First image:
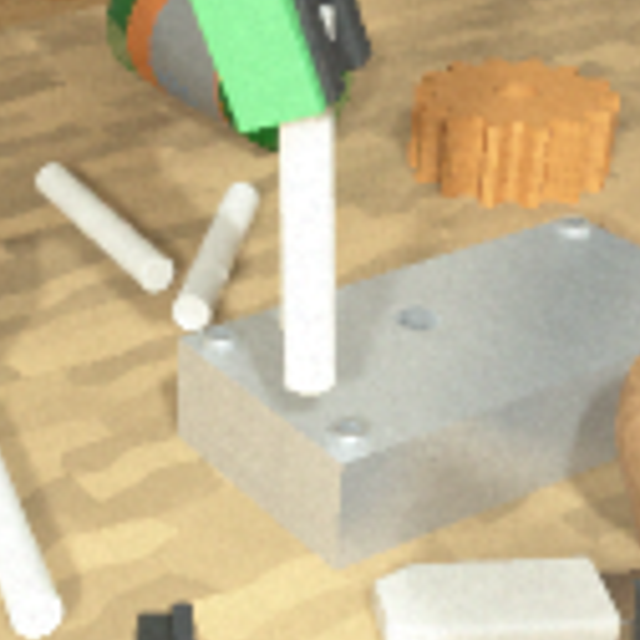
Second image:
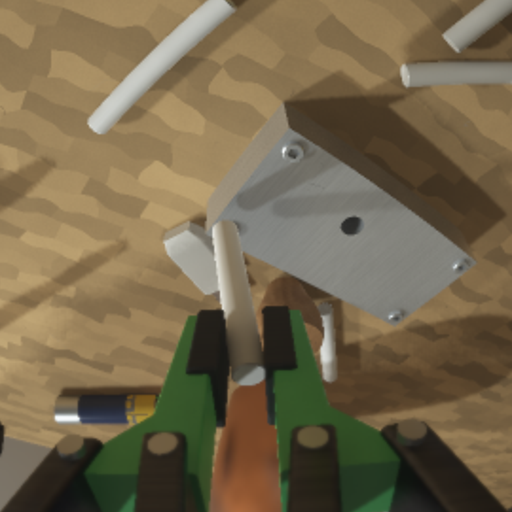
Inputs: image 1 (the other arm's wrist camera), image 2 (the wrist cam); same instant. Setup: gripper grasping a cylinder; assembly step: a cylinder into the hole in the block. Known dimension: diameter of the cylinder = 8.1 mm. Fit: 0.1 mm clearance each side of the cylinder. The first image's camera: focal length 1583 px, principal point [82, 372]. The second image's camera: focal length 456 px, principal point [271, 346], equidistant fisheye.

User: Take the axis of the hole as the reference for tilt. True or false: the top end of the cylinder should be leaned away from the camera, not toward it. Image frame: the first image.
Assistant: False
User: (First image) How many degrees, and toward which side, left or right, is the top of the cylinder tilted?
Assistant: 4 degrees, left
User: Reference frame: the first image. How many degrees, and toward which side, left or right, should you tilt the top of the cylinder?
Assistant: 4 degrees, right
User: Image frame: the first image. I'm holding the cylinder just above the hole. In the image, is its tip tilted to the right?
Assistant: Yes
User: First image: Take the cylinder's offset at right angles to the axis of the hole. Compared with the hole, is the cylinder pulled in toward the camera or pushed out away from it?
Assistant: Pulled in
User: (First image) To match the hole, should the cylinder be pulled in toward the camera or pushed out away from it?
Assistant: Pushed out
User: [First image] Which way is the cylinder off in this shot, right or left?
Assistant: It's off to the left.
